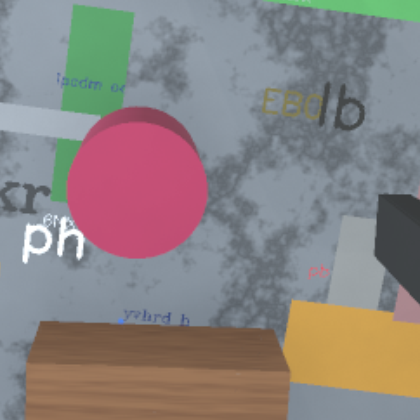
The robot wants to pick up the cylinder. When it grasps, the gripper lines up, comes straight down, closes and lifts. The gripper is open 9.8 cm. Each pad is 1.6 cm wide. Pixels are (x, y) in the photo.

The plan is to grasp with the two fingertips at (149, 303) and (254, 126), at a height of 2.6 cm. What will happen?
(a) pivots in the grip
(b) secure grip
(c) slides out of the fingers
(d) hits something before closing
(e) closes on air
c
